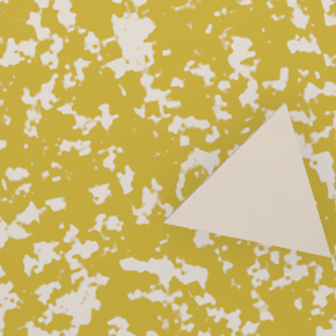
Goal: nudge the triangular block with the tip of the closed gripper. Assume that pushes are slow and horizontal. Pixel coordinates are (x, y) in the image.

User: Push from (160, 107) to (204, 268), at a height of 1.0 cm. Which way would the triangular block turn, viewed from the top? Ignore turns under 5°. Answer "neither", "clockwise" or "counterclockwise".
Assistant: counterclockwise
